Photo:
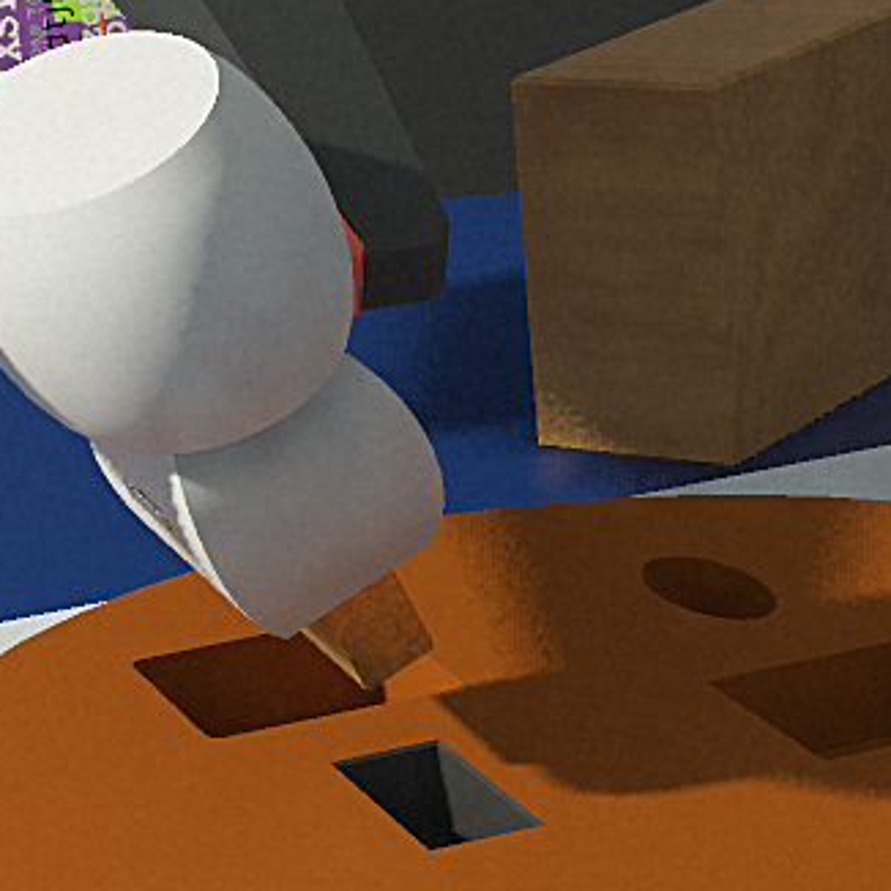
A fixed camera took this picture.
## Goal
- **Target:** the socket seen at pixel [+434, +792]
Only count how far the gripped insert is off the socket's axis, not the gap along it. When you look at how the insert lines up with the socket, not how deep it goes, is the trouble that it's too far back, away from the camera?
Yes

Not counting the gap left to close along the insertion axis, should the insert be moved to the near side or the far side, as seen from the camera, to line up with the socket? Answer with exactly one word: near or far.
near

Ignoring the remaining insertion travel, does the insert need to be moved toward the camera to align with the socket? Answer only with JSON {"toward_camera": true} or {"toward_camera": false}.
{"toward_camera": true}

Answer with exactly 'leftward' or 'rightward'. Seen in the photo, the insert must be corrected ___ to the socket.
rightward

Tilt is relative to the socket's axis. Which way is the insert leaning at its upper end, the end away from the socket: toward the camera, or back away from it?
Toward the camera

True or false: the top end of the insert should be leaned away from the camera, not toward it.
True

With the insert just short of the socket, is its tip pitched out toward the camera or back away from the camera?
Back away from the camera

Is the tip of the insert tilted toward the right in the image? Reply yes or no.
yes

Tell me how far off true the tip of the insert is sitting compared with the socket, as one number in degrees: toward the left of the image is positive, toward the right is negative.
-21.2°

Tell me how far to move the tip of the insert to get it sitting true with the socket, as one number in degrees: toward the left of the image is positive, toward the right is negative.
21.2°
